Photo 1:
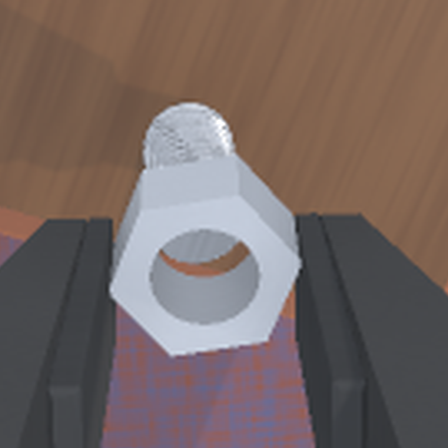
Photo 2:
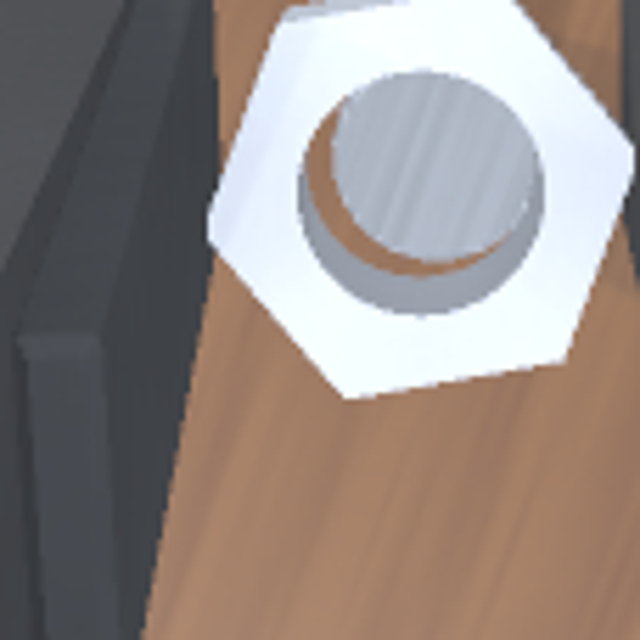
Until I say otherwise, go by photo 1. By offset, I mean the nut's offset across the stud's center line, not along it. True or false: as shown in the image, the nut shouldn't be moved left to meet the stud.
False
